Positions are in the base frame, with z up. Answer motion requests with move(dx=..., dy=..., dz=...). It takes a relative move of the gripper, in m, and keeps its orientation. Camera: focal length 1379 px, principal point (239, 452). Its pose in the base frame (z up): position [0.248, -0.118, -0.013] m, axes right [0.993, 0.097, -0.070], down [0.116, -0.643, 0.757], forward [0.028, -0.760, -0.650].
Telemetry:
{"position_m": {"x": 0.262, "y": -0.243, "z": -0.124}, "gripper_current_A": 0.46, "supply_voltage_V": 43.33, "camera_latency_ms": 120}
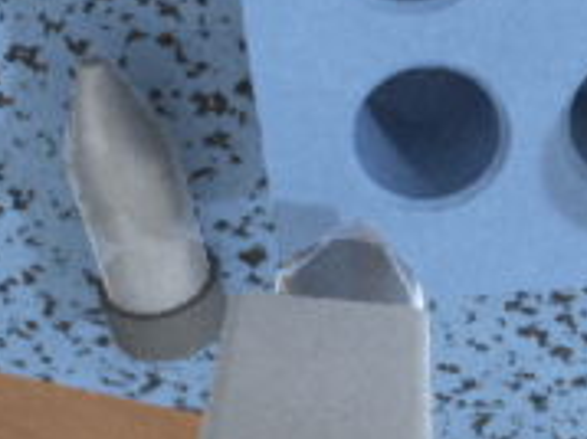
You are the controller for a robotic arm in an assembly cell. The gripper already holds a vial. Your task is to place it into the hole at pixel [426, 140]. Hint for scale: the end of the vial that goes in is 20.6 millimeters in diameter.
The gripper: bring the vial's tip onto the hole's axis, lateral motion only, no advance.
move(dx=0.007, dy=0.013, dz=-0.002)
